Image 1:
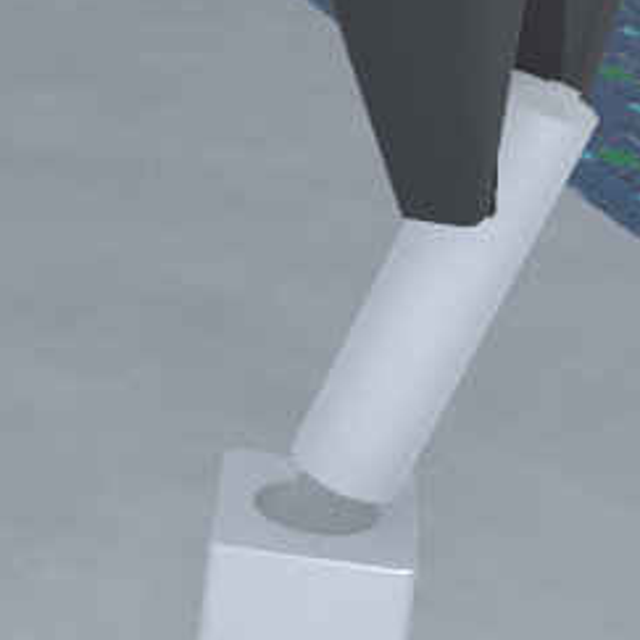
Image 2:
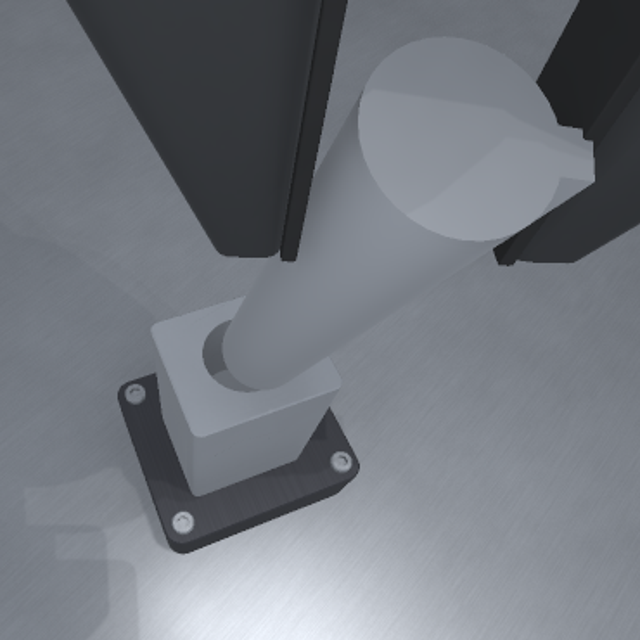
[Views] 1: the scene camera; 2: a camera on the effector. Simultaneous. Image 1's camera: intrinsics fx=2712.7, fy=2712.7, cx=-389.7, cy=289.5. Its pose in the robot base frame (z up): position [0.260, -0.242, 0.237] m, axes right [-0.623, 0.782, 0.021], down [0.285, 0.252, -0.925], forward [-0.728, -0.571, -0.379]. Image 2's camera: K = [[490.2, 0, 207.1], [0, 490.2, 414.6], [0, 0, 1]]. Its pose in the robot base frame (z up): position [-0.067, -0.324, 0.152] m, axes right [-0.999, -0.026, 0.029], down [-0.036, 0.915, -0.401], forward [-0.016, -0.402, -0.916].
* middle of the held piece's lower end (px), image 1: (344, 470)
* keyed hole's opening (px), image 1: (316, 507)
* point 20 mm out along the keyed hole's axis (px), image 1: (333, 379)
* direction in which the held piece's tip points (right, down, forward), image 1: [-0.31, 0.84, 0.44]
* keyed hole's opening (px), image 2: (245, 353)
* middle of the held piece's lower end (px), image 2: (262, 349)
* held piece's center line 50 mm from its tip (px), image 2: (389, 214)
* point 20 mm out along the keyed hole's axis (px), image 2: (257, 292)
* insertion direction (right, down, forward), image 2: [-0.03, 0.40, 0.92]
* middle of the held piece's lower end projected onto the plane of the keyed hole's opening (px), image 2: (259, 363)
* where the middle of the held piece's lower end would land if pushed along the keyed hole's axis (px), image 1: (339, 504)
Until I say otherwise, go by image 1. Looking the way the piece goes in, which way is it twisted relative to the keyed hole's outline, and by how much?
Clockwise, 23°
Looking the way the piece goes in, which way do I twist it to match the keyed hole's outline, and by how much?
Counterclockwise, 23°
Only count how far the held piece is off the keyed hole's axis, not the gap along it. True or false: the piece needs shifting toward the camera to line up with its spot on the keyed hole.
True
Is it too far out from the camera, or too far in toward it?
Too far out from the camera, 1.9 mm.
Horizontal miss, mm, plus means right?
3.1 mm
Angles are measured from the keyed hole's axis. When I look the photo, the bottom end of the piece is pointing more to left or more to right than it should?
left
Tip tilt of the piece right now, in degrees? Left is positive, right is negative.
+17°
